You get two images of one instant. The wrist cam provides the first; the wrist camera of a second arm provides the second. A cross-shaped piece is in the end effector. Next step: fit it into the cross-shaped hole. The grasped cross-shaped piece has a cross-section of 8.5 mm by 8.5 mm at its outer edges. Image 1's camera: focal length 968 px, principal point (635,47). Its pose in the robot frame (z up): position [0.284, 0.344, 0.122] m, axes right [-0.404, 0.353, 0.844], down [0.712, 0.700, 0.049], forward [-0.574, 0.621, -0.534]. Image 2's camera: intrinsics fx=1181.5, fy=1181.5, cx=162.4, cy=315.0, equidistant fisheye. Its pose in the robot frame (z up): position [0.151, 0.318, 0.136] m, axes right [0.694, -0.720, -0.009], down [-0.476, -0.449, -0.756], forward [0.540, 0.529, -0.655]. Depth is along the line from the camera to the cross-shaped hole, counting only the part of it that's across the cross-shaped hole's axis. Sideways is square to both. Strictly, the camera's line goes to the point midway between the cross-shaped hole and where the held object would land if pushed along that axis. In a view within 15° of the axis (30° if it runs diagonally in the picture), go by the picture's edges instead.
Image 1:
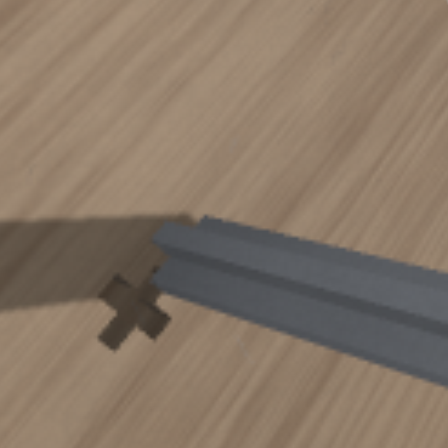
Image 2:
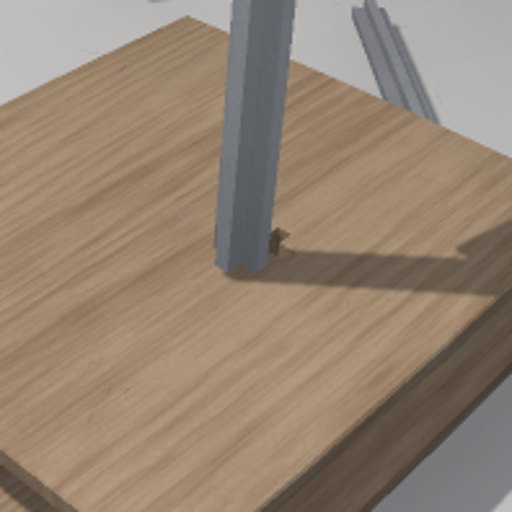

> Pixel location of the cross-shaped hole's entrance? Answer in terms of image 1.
(135,307)
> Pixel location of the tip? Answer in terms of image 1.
(185,253)
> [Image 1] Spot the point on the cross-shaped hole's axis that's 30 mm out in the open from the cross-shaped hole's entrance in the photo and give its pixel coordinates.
(329,373)
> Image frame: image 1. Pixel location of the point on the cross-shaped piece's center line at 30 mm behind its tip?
(369,306)
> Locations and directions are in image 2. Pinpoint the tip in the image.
(239,256)
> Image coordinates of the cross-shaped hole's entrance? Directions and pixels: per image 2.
(266,243)
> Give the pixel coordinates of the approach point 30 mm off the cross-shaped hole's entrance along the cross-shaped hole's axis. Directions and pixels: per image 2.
(275,73)
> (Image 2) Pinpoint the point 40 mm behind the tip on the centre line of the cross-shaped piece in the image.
(262,19)
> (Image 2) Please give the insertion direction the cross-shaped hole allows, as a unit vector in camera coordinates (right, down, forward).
[0.01, 0.76, 0.65]
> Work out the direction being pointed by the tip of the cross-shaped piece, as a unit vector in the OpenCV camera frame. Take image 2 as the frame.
[-0.03, 0.75, 0.66]
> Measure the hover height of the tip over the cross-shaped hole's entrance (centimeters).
0.1 cm
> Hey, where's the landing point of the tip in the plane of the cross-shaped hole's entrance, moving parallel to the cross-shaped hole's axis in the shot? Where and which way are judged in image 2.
(239,264)
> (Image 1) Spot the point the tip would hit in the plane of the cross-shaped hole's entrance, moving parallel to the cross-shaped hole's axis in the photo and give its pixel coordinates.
(177,251)
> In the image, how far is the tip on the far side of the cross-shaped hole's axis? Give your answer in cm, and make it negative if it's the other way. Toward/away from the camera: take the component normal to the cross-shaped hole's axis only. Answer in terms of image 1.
0.2
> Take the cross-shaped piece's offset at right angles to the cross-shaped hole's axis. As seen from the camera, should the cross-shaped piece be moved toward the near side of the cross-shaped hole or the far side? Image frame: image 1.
near
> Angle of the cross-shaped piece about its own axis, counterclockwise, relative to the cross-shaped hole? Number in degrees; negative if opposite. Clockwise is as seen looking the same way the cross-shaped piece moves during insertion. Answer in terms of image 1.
0
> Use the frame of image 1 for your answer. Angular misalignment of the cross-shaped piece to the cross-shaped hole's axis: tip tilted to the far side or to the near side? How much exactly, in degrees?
far side, 3°
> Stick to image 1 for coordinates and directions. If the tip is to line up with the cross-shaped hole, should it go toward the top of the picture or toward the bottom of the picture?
down
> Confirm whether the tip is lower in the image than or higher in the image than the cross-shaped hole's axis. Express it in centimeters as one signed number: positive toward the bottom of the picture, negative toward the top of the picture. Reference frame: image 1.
-0.7
